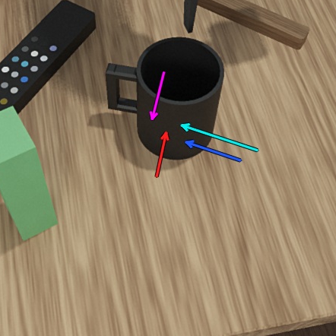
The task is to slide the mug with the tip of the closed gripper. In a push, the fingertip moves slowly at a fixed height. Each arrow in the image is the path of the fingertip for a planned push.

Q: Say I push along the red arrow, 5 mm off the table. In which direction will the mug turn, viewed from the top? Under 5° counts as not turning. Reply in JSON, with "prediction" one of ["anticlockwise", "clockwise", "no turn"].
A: {"prediction": "no turn"}
